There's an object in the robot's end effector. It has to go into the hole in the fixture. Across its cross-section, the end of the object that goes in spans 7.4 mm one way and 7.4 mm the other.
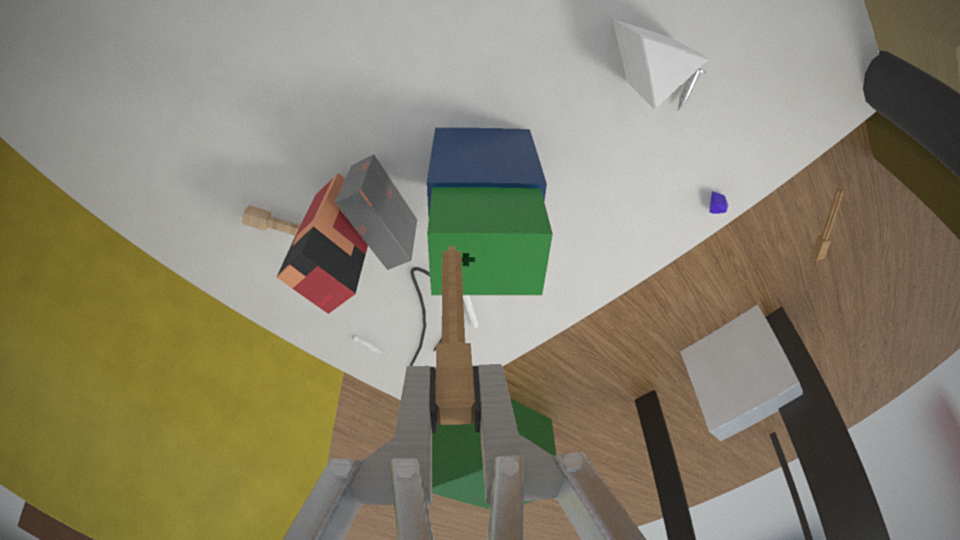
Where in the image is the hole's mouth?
(465, 260)
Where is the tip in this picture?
(451, 254)
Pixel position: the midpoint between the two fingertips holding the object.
(454, 378)
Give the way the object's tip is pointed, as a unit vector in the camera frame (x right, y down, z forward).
[-0.06, -0.60, 0.80]
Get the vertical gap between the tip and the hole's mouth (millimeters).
11.6 mm
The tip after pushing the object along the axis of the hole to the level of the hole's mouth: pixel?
(452, 236)
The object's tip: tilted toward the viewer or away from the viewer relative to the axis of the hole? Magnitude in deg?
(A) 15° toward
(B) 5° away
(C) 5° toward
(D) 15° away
B
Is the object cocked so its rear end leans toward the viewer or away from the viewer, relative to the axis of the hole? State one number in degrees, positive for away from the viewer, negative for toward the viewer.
-5
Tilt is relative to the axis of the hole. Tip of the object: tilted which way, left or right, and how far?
2° to the left
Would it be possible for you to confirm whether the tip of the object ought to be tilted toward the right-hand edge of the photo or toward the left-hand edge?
It ought to be tilted toward the right-hand edge.
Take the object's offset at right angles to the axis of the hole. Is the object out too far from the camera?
No
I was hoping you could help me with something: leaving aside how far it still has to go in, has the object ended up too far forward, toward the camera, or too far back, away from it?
forward
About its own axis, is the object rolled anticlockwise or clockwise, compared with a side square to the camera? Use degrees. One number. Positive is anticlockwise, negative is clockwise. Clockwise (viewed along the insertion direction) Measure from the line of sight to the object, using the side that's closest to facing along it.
0
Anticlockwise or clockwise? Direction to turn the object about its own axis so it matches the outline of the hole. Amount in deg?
0°
